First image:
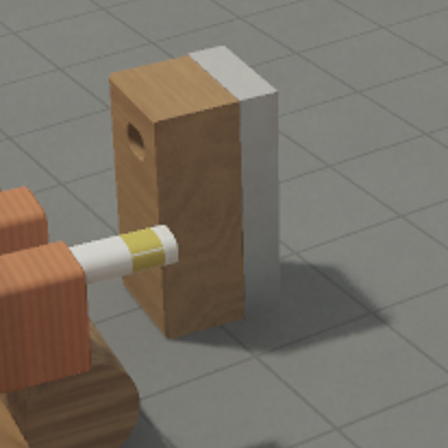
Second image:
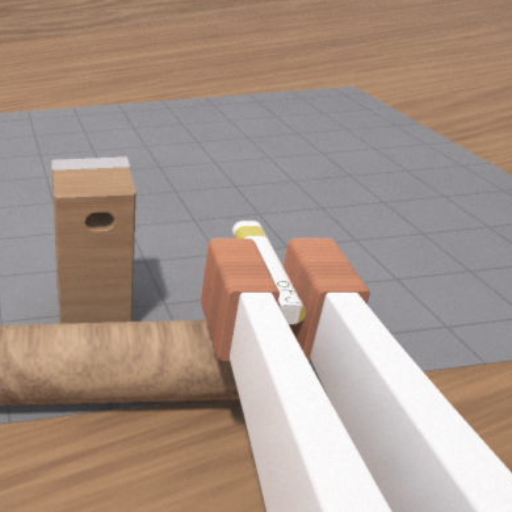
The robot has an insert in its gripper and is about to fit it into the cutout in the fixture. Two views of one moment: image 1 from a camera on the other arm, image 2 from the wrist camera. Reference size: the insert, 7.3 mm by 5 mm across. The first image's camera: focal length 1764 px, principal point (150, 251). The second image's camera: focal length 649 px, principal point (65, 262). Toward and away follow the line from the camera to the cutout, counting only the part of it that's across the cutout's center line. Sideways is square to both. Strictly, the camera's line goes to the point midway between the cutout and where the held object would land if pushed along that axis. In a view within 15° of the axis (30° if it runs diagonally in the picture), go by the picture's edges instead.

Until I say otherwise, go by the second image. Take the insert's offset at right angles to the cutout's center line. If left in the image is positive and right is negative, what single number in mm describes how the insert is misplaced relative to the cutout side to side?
-35 mm
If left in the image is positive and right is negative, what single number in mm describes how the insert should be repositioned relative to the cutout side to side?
+35 mm
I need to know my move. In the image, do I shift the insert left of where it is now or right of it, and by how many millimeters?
Left of it, 35 mm
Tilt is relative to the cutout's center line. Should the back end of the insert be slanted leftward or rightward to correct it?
It should be slanted rightward.
